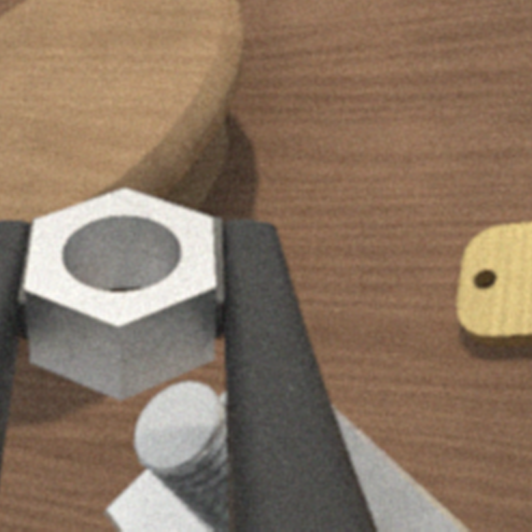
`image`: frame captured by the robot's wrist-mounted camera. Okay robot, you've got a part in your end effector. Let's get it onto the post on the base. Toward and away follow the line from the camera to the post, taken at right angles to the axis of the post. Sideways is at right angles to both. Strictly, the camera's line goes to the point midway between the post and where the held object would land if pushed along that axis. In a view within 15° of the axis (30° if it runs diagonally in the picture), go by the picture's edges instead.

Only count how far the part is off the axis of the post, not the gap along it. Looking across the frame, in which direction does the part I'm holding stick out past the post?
To the right.
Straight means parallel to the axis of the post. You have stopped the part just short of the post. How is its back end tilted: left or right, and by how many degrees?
Right, 28°
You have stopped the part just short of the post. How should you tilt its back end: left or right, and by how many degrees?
Left, 28°
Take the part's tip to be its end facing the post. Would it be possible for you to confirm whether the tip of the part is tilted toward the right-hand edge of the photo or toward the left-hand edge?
It is tilted toward the left-hand edge.
